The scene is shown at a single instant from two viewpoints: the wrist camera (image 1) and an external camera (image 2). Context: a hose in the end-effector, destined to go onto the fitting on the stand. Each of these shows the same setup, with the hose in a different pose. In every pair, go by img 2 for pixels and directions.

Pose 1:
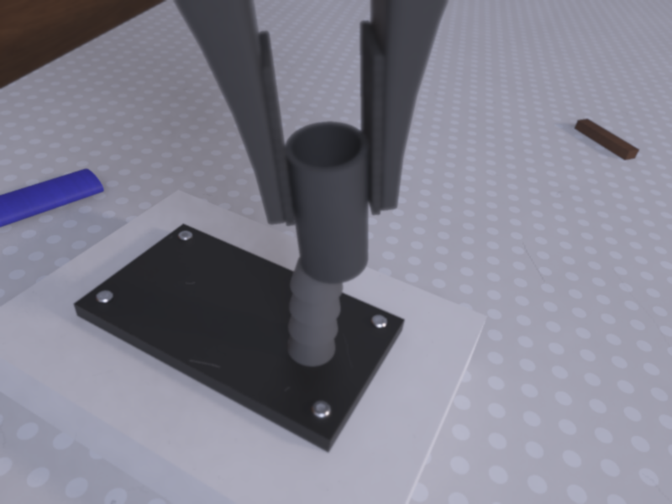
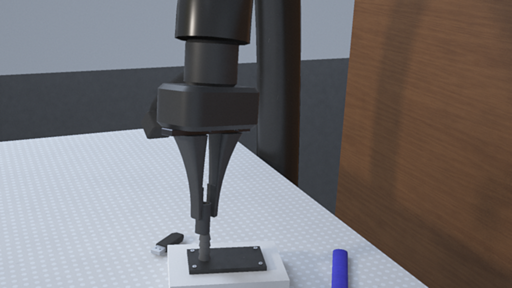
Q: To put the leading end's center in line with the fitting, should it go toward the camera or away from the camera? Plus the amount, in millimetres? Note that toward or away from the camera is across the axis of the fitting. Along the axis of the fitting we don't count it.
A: Away, 2 mm

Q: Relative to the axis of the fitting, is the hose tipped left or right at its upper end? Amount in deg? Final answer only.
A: Right, 2°

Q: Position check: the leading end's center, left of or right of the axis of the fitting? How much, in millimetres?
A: Left, 3 mm

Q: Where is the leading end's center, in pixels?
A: (202, 232)

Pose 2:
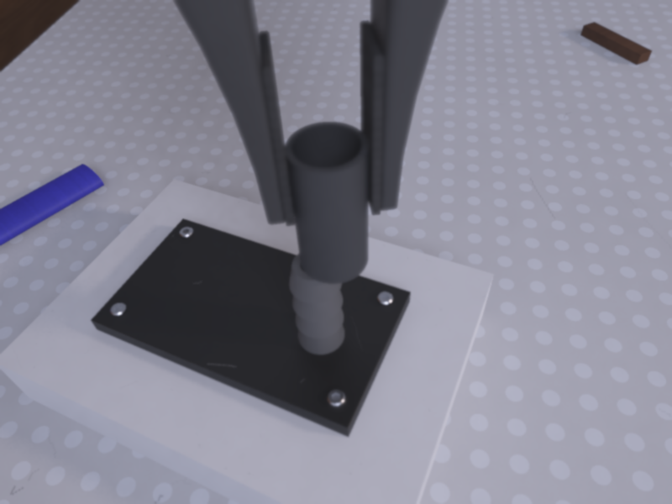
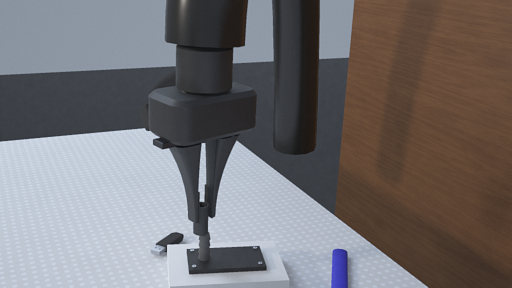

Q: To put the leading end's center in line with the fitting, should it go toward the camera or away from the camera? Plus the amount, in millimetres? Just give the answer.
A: Away, 2 mm

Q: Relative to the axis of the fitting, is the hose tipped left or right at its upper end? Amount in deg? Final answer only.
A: 0°

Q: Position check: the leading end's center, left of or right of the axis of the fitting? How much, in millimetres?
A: Left, 4 mm

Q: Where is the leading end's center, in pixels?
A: (200, 232)
